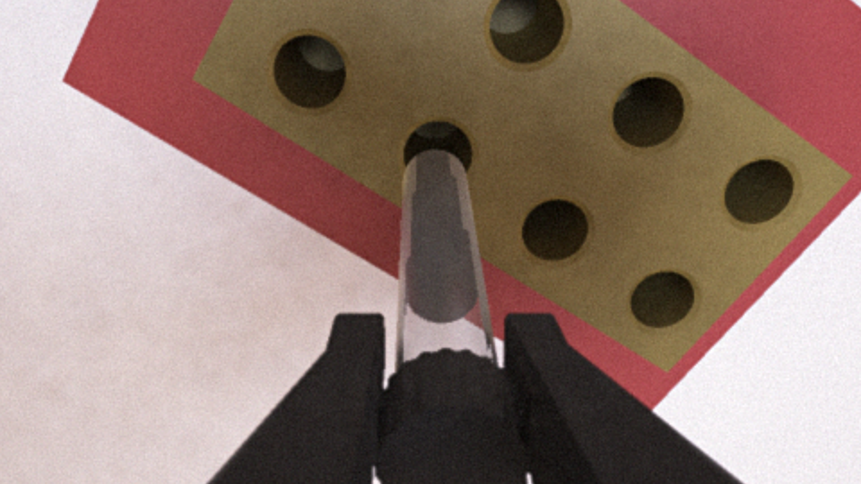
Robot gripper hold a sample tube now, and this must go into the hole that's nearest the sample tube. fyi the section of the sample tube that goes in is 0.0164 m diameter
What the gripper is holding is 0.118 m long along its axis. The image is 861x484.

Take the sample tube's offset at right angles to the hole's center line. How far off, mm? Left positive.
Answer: 1.3 mm
